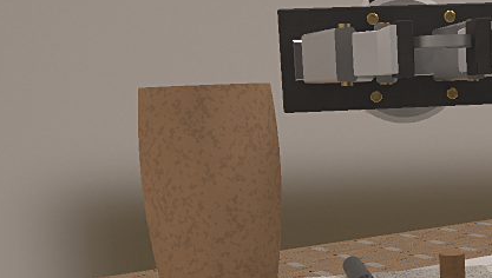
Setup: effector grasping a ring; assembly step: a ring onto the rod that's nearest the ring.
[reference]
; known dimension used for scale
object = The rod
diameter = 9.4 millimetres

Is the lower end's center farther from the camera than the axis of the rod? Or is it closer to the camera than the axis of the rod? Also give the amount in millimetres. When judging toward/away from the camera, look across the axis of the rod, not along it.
Hard to tell from this view: probably between 6.0 mm closer and 4.0 mm farther. A closer look or another angle would help.
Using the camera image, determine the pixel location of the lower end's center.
(441, 48)
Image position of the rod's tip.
(451, 253)
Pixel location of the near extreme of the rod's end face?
(451, 255)
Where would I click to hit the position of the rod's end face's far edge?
(451, 250)
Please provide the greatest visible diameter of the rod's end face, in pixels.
26 px
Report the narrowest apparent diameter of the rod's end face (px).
5 px
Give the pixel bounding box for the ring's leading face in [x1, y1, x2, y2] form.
[410, 46, 471, 49]
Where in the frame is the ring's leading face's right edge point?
(471, 46)
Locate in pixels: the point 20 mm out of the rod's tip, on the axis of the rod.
(450, 199)
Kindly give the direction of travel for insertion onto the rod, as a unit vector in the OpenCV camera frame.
[0.04, 0.99, 0.16]
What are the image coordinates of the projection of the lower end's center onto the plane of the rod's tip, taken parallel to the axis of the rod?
(448, 253)
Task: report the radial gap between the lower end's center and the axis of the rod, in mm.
1.7 mm
